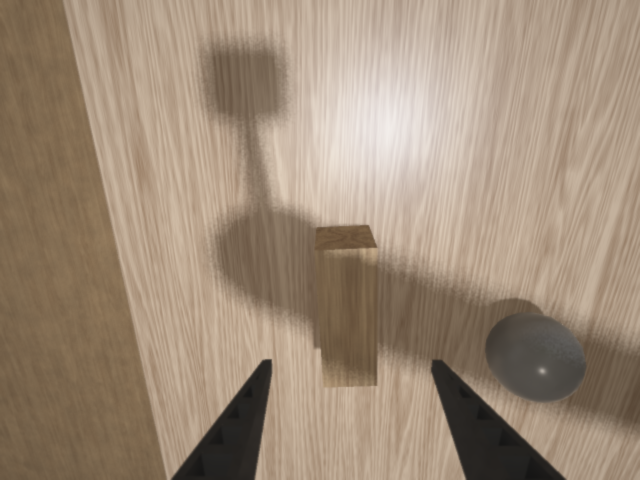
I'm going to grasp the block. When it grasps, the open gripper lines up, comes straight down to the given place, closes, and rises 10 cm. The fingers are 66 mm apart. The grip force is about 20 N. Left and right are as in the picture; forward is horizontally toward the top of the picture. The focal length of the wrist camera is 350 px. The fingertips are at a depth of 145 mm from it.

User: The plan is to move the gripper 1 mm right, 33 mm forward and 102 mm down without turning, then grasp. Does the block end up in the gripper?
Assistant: No.

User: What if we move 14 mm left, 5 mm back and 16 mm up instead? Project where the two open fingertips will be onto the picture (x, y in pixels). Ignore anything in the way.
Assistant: (230, 403) and (404, 403)

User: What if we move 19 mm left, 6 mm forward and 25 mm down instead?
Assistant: (240, 317) and (378, 317)
